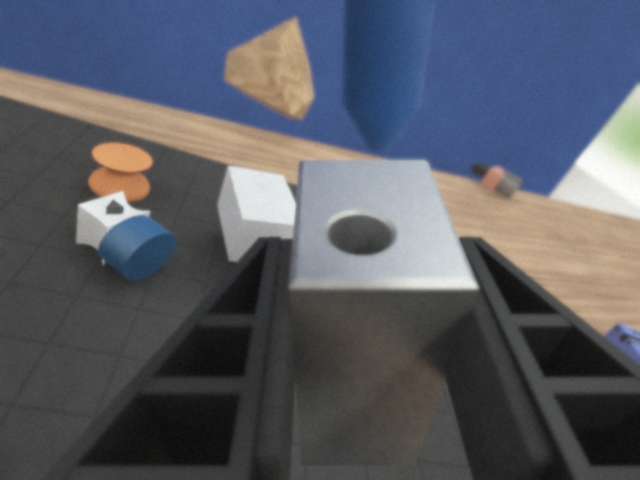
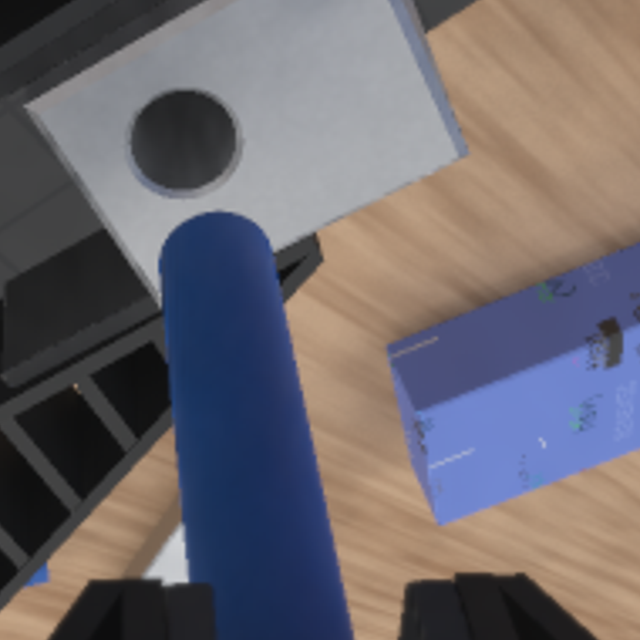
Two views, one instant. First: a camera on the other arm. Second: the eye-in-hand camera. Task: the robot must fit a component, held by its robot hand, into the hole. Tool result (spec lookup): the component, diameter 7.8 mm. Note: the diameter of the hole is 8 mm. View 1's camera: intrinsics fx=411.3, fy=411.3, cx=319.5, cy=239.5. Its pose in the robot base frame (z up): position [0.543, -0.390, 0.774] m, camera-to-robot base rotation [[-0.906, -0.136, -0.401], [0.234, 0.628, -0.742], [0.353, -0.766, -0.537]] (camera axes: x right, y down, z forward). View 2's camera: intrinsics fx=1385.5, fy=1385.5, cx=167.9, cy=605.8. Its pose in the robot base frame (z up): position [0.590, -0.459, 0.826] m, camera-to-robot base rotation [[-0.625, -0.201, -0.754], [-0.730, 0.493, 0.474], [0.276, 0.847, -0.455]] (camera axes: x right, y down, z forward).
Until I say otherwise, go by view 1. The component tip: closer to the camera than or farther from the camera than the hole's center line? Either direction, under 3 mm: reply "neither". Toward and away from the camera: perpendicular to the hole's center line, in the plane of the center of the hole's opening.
neither
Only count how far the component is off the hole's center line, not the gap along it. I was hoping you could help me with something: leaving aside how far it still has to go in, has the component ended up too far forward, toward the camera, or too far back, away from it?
back
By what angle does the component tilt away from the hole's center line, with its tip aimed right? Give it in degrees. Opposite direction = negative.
1
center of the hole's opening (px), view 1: [360, 231]
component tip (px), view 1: [377, 145]
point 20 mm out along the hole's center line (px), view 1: [373, 62]
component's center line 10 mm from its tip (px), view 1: [385, 46]
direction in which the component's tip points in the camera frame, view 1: [0.01, 0.79, 0.62]
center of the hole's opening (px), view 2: [183, 145]
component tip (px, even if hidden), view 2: [210, 229]
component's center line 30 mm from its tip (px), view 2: [252, 503]
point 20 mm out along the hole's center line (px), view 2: [195, 293]
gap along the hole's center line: 11.0 mm
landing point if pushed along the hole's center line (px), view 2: [203, 152]
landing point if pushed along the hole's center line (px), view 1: [369, 226]
